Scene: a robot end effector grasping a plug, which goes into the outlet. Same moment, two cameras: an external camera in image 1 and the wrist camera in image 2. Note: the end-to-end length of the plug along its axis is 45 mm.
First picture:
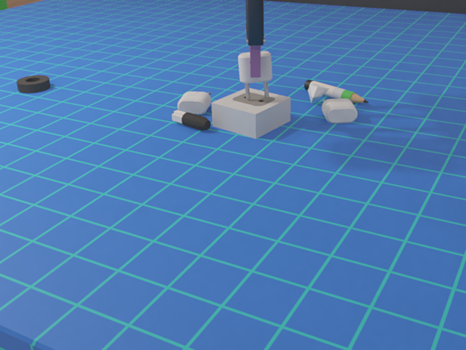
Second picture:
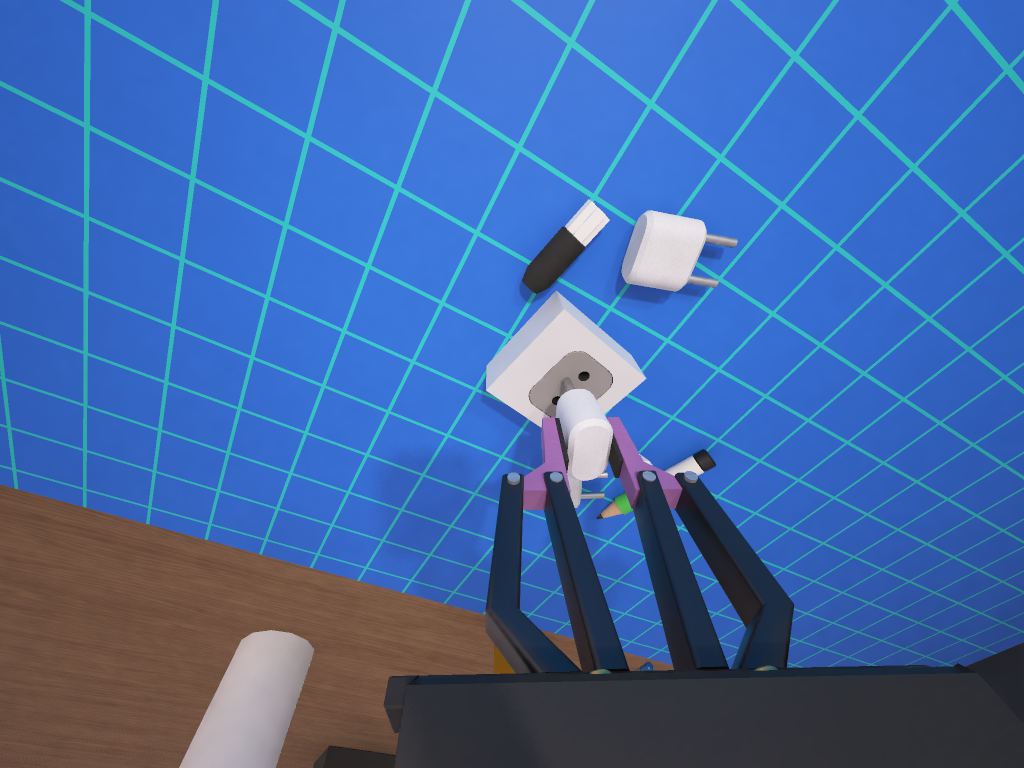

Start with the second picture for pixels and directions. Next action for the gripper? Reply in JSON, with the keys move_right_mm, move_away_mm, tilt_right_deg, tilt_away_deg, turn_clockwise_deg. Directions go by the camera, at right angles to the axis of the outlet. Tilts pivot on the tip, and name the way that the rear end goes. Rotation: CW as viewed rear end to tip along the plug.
{"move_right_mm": 3.9, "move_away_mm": -2.6, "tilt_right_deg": -5, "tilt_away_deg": 2, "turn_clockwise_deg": 39}
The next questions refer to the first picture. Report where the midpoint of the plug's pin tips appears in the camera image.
(257,98)
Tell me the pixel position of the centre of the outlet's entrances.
(253,99)
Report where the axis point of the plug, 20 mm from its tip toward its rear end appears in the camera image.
(256,78)
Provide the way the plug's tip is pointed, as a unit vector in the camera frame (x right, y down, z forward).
[0.09, 0.92, 0.38]
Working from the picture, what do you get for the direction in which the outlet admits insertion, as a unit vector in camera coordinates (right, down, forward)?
[0.03, 0.90, 0.44]
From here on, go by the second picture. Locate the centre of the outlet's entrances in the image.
(570,388)
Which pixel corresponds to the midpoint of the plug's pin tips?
(564,396)
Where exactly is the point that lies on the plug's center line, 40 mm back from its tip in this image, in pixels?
(586,445)
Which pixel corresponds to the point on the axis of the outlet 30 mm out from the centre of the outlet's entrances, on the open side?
(581,425)
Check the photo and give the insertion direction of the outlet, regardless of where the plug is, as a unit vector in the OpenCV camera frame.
[-0.02, -0.53, 0.85]
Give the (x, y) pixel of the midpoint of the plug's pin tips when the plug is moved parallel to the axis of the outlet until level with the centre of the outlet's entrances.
(564,394)
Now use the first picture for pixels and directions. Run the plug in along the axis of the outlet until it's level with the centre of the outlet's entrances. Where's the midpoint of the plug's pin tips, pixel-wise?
(257,100)
